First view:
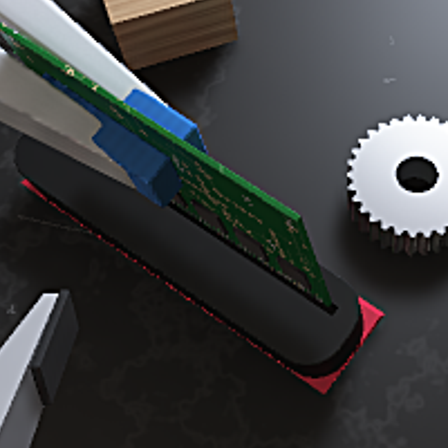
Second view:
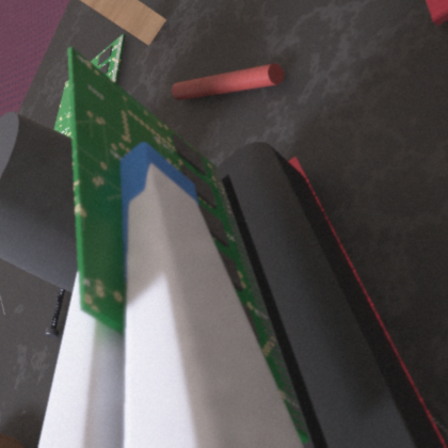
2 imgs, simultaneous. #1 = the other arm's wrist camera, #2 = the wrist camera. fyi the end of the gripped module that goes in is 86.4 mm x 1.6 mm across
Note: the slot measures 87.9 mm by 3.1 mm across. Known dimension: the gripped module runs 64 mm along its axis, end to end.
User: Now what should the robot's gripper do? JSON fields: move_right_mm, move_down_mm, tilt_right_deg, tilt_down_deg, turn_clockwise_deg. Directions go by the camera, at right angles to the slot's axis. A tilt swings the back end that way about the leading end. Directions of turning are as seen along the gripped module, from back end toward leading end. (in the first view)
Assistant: {"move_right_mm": 0.1, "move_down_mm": -0.2, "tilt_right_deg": 0, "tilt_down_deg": 0, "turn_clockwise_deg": 0}
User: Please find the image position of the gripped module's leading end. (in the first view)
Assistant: (207, 222)
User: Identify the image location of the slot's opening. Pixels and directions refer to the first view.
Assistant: (212, 229)
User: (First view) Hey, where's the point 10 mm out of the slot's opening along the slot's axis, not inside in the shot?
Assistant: (204, 216)
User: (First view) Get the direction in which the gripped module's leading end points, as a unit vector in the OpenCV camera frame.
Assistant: [0.06, 0.34, 0.94]
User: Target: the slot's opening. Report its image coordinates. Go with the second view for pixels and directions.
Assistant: (263, 285)
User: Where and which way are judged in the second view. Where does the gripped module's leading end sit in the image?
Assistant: (250, 274)
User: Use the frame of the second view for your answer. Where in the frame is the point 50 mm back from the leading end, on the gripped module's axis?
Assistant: (117, 175)
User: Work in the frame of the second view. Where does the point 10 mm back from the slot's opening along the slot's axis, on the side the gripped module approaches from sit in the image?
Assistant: (240, 268)
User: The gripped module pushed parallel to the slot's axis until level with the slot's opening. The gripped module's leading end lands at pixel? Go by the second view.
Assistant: (264, 285)
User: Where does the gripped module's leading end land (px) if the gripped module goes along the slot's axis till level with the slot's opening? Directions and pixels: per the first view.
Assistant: (212, 230)
